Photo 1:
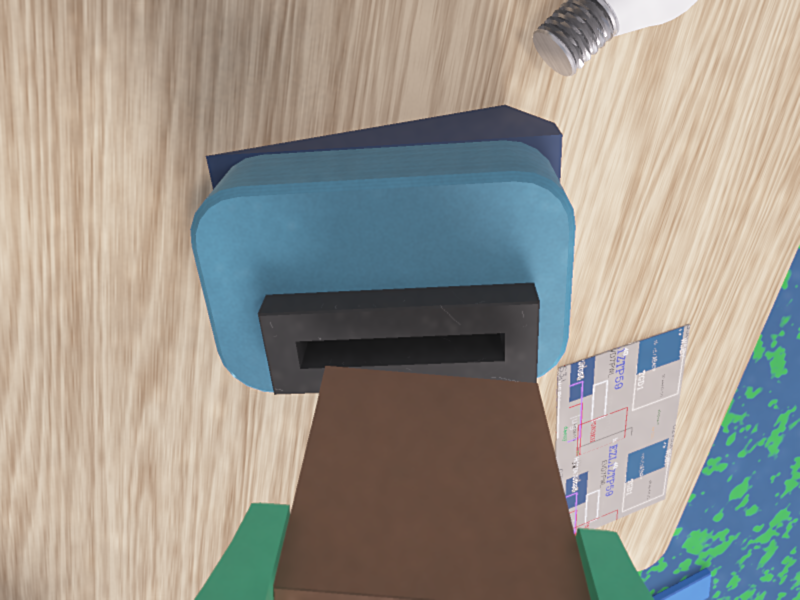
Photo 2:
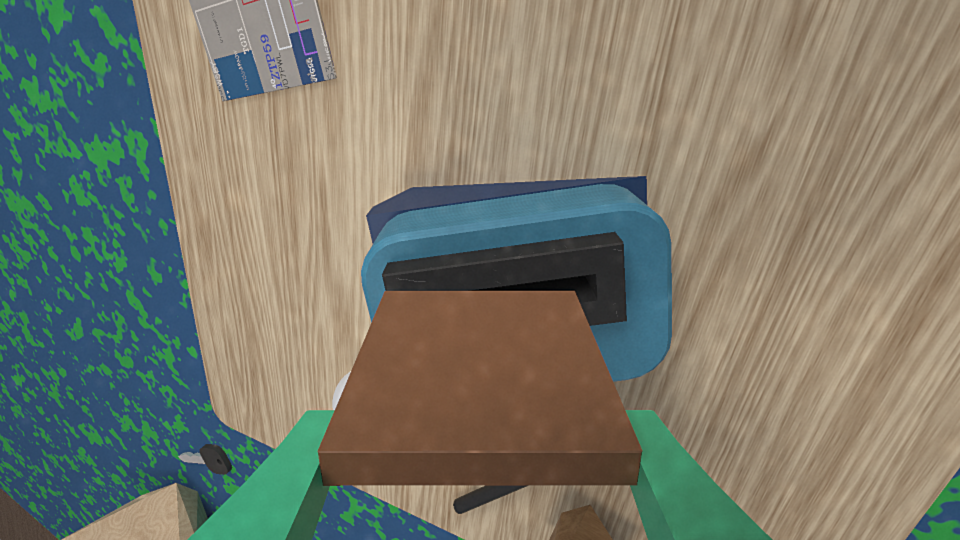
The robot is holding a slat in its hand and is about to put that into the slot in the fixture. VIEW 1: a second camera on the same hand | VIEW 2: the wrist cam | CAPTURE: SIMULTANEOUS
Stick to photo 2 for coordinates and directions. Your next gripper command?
Roll the slat 8 degrees counterclockwise, as seen from its back end. Shift the slat 6 mm right and 3 mm away from the camera. Then push it straight in.
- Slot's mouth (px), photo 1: (400, 351)
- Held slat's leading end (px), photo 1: (430, 385)
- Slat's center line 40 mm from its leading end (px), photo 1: (431, 553)
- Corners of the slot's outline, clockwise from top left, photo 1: (295, 341), (505, 332), (504, 361), (300, 369)
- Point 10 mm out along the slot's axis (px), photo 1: (398, 380)
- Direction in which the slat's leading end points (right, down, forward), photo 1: [0.04, -0.48, 0.87]
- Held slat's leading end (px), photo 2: (479, 302)
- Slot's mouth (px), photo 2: (506, 299)
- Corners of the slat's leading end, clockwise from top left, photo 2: (384, 290), (574, 290), (572, 314), (386, 314)
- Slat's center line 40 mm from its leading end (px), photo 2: (479, 420)
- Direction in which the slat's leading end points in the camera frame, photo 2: [0.00, -0.37, 0.93]
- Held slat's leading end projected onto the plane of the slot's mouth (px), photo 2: (479, 289)
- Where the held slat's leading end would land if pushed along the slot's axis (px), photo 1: (430, 364)
